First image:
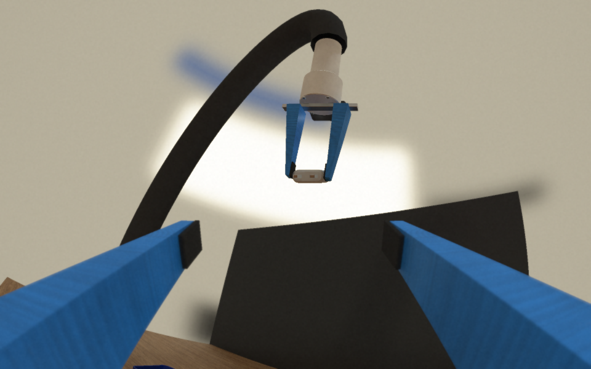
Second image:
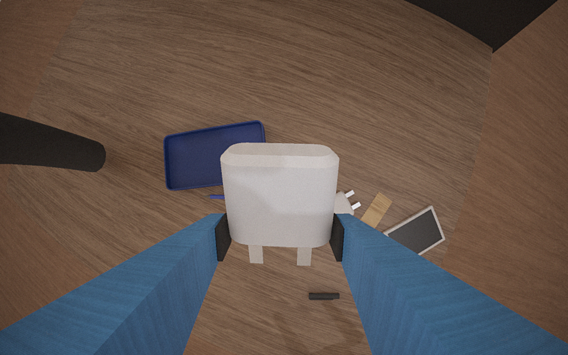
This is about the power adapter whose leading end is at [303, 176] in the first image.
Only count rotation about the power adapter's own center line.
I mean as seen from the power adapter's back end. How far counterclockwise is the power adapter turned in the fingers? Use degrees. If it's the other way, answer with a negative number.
-4

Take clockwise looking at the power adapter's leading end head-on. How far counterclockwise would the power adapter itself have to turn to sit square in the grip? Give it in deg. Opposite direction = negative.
-4
